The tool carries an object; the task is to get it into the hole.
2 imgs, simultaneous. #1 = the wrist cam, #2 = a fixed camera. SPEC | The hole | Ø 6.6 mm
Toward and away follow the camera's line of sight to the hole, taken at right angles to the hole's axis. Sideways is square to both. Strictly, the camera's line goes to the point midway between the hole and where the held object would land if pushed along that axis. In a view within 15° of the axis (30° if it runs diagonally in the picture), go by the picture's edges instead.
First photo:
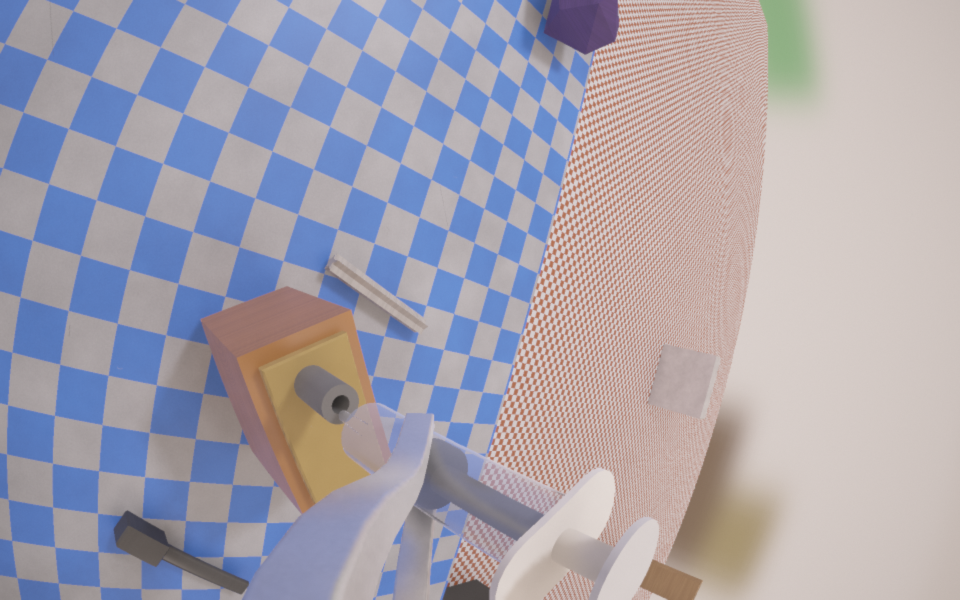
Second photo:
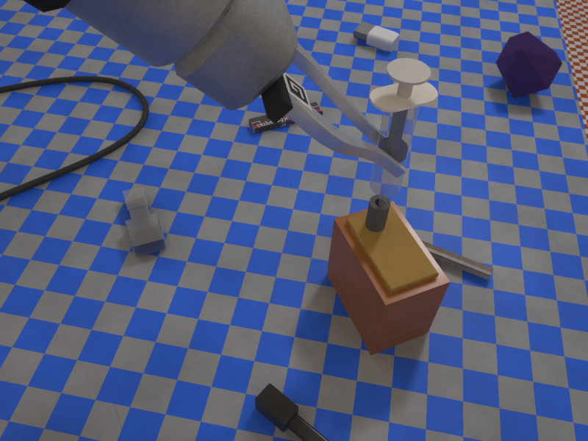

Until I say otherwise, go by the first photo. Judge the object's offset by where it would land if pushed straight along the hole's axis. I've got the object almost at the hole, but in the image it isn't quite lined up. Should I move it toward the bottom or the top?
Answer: top

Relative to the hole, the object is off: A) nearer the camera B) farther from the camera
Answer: B

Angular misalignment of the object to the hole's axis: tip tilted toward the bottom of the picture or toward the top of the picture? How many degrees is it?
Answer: Down, 1°

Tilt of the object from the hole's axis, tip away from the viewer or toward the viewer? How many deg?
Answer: Away, 1°

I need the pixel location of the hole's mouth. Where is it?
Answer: (340, 404)

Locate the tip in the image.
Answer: (343, 415)

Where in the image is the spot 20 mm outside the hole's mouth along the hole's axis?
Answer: (373, 427)

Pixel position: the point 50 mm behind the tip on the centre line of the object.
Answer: (442, 479)

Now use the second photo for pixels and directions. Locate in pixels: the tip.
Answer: (381, 204)

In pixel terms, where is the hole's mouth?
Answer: (379, 202)

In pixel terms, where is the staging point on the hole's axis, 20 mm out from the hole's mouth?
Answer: (384, 181)

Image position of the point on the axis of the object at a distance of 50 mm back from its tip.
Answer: (393, 145)

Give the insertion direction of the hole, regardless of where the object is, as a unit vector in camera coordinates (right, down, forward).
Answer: [-0.03, 0.64, 0.77]

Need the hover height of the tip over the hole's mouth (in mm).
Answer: 2 mm

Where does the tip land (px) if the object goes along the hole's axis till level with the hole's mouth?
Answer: (380, 206)

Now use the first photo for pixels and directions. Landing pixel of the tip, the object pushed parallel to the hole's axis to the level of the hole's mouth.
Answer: (340, 413)

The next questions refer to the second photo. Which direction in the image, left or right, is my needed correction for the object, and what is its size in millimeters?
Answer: Left, 1 mm

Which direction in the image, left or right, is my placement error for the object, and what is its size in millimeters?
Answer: Right, 1 mm
